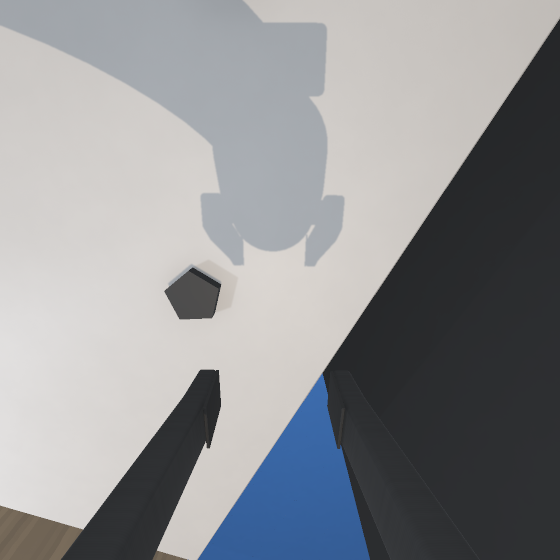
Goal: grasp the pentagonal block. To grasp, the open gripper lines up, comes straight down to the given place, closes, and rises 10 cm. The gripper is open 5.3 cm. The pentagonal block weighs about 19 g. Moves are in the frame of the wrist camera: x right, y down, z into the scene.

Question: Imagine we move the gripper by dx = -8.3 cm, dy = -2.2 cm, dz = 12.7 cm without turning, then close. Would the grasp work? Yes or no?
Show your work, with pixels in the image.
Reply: Open fingertips: (165, 311) and (220, 312)
Their height above the table: 0.7 cm
Way in: clear.
The fingers overlap it by 0.6 cm from their tips.
Width at the pads: 4.0 cm
Once gripped, the pads press on it about 20° from head-on.
Weight: about 19 g
Center of mass: (194, 295), 1.5 cm horizontally from the middle of where it's gripped
The pads can hold that.
Answer: Yes

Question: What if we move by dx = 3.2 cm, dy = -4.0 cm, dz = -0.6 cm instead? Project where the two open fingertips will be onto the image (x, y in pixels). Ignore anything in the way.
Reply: (286, 306) and (399, 307)
